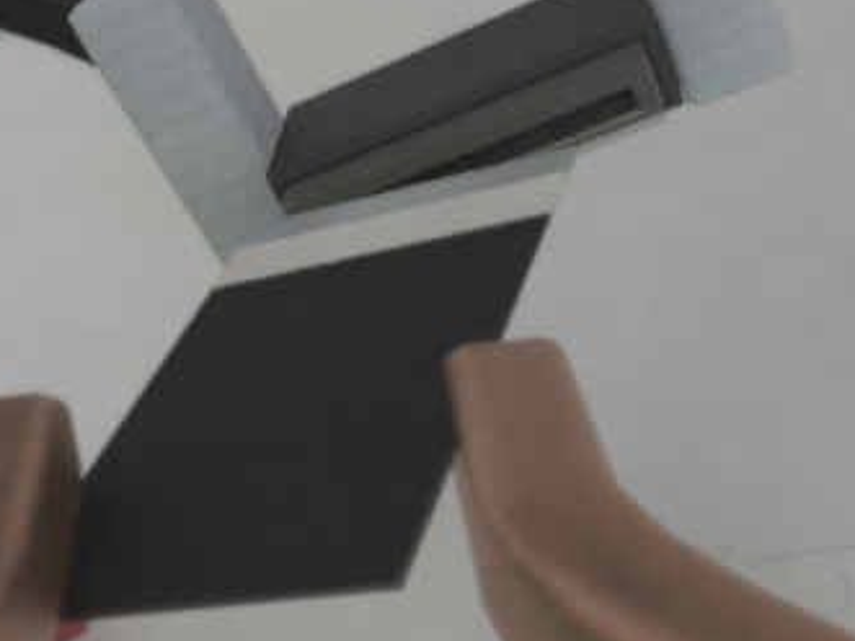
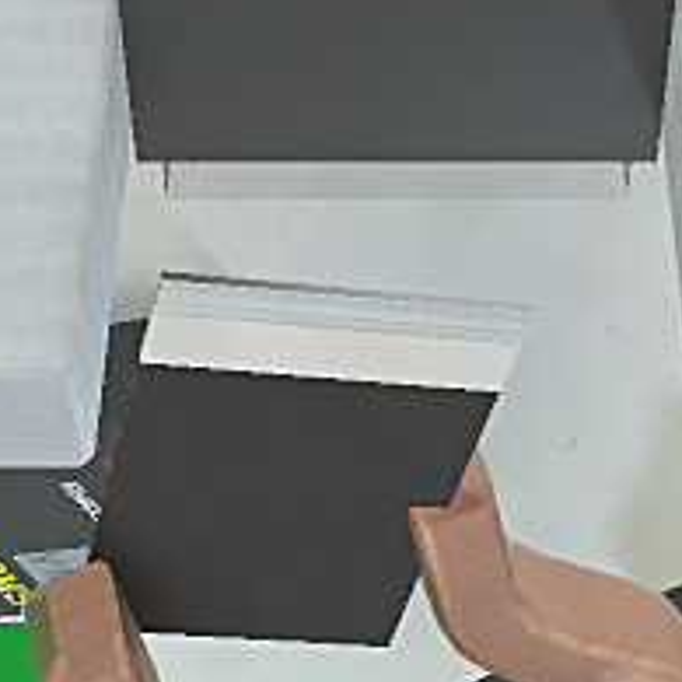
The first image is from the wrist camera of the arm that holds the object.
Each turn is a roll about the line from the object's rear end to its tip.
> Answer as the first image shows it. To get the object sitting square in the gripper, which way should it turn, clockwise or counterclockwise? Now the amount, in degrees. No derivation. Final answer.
clockwise, 18°

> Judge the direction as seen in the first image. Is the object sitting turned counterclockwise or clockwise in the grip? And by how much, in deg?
counterclockwise, 18°

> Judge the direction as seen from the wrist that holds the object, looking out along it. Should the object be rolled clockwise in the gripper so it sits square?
yes
